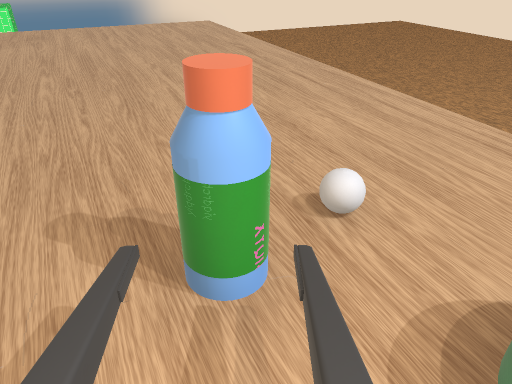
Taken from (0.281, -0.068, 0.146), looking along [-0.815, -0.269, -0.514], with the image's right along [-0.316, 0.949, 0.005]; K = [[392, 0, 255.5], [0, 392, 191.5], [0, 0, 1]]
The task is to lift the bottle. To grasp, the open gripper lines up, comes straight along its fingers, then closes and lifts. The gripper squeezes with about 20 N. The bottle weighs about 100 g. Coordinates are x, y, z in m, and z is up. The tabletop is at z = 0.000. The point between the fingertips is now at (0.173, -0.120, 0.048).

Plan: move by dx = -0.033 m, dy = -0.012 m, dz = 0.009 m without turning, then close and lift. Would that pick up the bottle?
Yes

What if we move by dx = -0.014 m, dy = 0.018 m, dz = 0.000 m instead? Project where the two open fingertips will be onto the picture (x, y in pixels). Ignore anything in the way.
(197, 238) and (345, 238)

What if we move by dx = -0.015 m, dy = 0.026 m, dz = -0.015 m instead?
(218, 269) and (361, 268)
